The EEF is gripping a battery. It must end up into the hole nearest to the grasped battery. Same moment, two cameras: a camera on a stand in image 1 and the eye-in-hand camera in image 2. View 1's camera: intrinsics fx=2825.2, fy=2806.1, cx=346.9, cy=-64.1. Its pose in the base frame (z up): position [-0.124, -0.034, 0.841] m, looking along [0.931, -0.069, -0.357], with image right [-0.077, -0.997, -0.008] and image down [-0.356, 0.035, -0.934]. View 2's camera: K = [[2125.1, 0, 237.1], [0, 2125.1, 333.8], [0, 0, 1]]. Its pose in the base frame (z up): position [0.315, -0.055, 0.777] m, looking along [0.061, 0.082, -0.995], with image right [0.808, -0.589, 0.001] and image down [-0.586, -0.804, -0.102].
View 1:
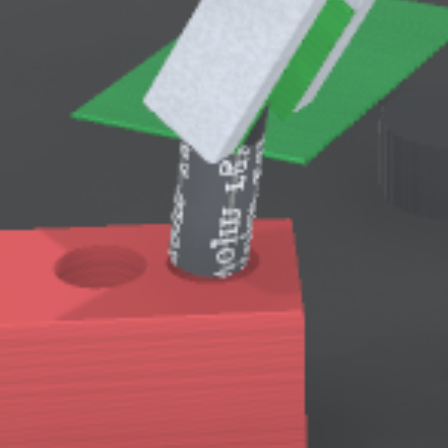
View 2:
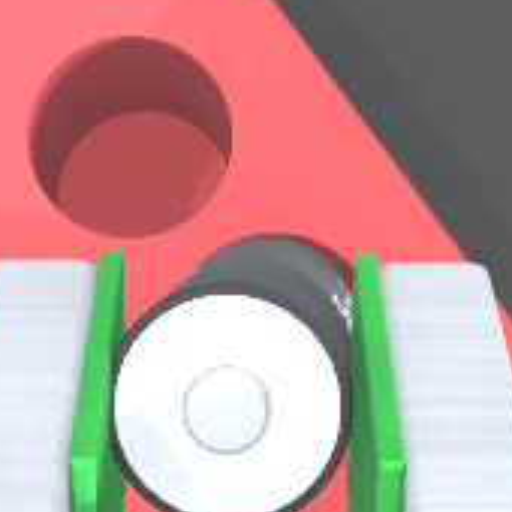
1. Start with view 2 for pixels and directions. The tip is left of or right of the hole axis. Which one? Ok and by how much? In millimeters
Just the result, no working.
Left, 0.7 mm

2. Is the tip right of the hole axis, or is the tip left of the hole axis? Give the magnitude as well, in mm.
Left, 0.7 mm

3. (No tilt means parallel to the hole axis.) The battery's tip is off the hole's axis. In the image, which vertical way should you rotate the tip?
Down

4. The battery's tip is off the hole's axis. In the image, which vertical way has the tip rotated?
Up

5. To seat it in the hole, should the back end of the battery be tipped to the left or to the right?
right

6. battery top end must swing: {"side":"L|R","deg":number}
{"side":"R","deg":3}
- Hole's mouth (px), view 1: [213, 261]
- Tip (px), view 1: [208, 255]
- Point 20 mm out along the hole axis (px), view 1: [210, 160]
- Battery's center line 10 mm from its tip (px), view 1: [214, 209]
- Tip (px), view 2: [267, 326]
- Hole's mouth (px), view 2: [275, 335]
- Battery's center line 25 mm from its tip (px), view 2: [250, 360]
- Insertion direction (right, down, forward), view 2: [0.00, 0.10, 0.99]
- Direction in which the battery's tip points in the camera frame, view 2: [0.06, -0.10, 0.99]
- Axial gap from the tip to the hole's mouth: 1.5 mm
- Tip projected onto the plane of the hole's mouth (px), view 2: [267, 328]
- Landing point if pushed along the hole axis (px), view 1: [208, 262]

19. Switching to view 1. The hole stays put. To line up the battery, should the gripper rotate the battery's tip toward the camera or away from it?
Rotate the tip 9° toward the camera.

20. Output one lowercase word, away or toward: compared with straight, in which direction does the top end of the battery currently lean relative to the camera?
toward
